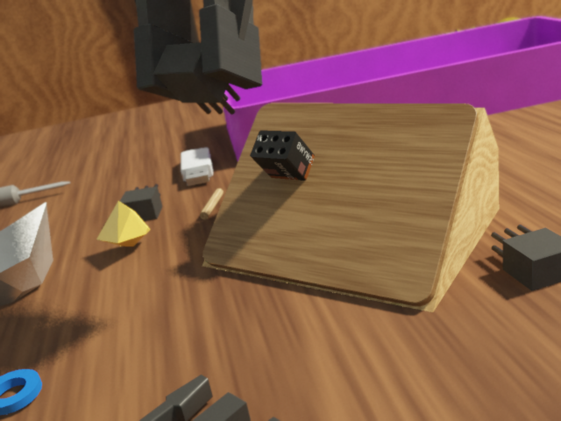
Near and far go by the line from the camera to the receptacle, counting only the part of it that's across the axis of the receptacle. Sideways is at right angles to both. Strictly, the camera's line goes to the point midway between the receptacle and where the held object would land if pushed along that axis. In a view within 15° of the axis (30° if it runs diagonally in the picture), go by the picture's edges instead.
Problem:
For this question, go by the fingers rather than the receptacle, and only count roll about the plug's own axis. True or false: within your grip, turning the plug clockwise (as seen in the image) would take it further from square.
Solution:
True

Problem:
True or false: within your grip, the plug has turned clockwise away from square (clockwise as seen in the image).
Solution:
True

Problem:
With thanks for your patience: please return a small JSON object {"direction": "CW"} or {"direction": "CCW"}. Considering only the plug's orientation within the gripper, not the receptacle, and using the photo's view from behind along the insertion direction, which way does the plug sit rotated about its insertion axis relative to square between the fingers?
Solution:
{"direction": "CW"}

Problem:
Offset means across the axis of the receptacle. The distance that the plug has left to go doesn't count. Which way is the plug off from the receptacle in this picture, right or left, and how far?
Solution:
Left, 3.6 mm
